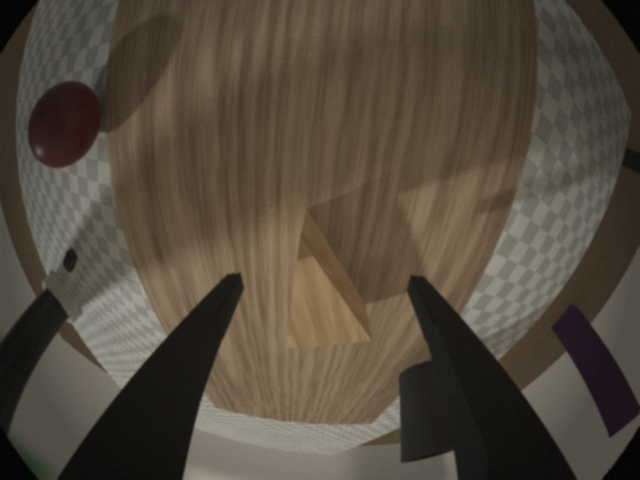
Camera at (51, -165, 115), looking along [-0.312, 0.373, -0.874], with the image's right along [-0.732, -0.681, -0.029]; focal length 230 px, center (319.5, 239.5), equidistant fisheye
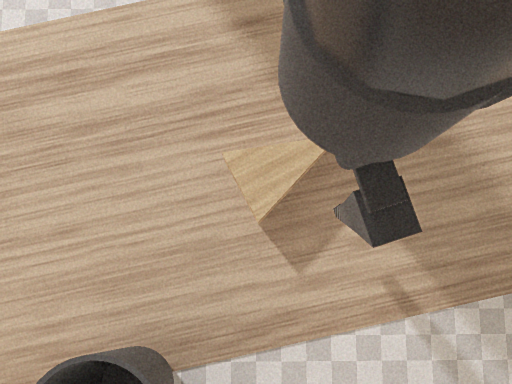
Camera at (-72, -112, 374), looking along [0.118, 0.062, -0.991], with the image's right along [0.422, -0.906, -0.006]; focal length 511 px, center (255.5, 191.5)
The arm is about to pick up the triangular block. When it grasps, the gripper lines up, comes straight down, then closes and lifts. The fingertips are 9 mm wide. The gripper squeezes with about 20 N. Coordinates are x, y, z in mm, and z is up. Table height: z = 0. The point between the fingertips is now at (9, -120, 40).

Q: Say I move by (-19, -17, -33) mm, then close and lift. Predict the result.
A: A finger hits the triangular block on the way in.

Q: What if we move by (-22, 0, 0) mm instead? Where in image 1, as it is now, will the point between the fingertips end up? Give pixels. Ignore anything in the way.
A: (359, 307)

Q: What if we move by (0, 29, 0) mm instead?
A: (284, 314)

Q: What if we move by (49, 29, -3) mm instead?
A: (200, 252)

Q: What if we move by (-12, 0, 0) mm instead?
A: (345, 298)

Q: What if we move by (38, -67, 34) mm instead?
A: (429, 66)

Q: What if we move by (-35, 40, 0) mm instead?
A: (321, 352)

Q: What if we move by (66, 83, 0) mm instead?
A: (146, 292)
